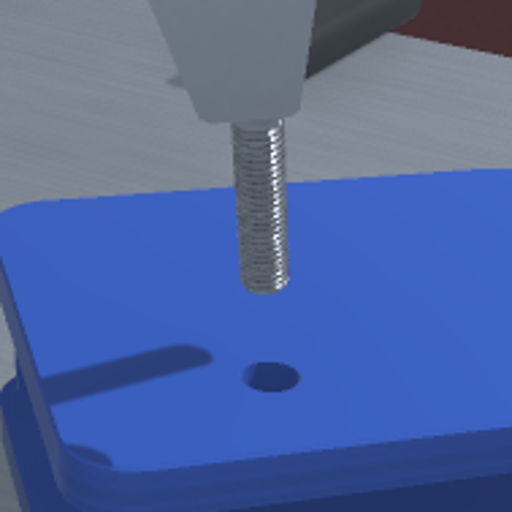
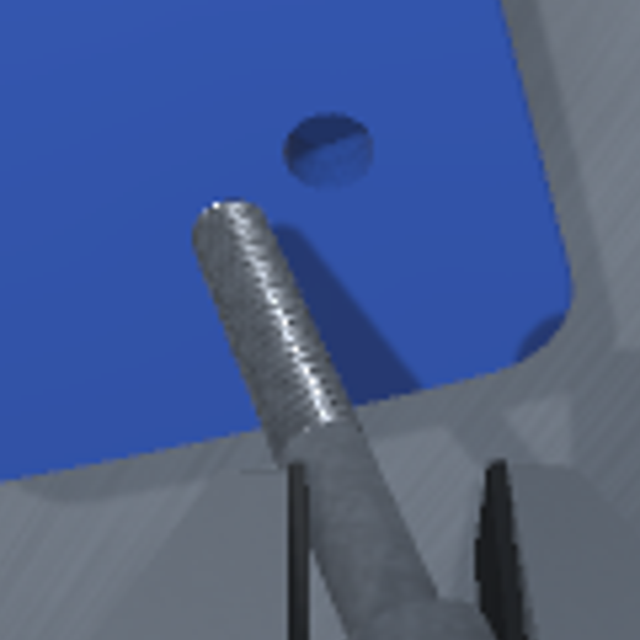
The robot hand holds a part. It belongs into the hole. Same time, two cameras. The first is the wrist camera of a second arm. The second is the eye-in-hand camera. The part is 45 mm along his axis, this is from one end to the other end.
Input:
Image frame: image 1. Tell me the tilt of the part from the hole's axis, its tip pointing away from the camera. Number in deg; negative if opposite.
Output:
15
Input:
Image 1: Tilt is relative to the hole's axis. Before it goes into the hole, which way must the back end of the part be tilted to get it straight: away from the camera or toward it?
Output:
The back end must be tilted 15° away from the camera.
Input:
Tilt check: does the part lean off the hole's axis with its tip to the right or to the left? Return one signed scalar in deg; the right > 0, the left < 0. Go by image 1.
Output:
4
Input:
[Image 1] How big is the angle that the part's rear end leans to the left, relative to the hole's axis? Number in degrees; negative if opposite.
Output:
4
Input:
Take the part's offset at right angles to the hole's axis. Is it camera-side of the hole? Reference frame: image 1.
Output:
No.
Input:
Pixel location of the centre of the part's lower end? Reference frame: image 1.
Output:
(264, 279)
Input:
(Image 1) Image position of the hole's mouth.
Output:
(270, 376)
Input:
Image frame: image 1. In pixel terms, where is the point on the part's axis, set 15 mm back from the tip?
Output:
(260, 178)
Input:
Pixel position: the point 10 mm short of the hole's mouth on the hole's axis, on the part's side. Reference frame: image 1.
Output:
(274, 301)
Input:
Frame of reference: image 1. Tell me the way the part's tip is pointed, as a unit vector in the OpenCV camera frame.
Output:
[0.02, 0.66, 0.75]
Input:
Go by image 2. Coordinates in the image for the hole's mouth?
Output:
(329, 152)
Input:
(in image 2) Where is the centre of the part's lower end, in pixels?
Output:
(228, 229)
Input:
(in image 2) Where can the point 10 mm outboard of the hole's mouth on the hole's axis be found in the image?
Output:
(334, 225)
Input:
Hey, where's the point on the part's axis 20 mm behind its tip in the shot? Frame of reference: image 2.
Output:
(307, 418)
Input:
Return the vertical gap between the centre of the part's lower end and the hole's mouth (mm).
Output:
8.8
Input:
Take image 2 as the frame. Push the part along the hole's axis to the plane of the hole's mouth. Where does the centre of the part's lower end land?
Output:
(229, 164)
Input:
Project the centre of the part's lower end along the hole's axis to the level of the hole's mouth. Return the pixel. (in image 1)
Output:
(261, 344)
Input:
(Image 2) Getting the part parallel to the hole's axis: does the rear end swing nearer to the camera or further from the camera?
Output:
Nearer
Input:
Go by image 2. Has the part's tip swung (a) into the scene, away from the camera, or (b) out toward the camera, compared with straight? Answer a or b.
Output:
b
